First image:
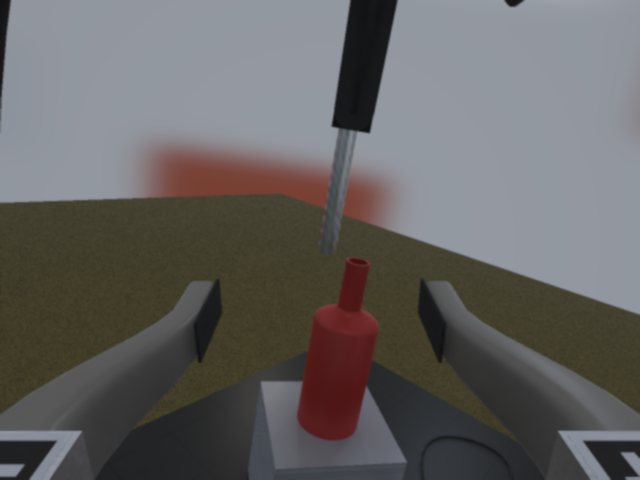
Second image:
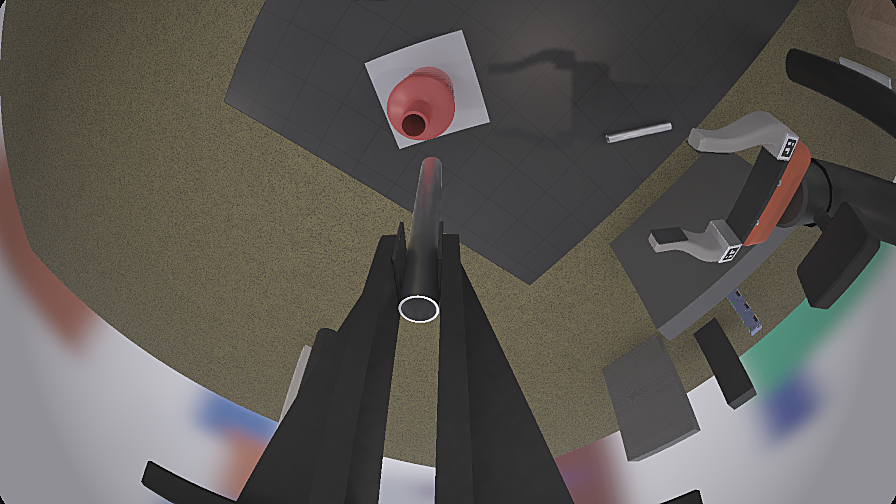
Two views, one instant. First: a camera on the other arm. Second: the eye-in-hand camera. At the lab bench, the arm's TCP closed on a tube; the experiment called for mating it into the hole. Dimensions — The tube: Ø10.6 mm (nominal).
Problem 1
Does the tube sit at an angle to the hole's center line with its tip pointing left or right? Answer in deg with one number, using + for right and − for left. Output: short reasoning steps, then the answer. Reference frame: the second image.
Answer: Tip at (431, 166)
50 mm back along its center line: (426, 217)
If it were straight, that would be at (425, 217)
The difference has a component of 1.7 px right
At about 2.67 px/mm, that's 1.7 / 2.67 = 0.6 mm
Its tail end leans asin(0.6 / 50) = 1° that way, so its tip points left
Answer: -1
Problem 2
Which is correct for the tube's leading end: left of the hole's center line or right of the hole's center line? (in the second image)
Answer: Right
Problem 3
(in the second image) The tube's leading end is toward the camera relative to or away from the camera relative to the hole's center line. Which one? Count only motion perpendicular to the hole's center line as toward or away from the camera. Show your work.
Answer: The second image: tip at (431, 166), hole at (413, 125)
The first image: tip at (326, 251), hole at (358, 261)
Let g be the gap along the axis, d the offset away from the second image's camera, and s the offset to the right in the second image
s ≈ 13.9 mm
In the second image it looks 16.1 mm out along the axis: 0.28 g + 0.95 d - 0.15 s = 16.1
In the first image it looks 2.3 mm out along the axis: 0.95 g + 0.06 d - 0.3 s = 2.3
Solving: g = 5.7 mm, d = 17.5 mm
Answer: Away
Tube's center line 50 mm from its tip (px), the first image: (341, 168)
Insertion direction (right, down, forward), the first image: [-0.16, 0.95, 0.27]
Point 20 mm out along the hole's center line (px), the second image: (408, 136)
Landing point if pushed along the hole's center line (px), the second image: (432, 162)
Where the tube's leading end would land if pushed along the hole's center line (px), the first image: (325, 260)
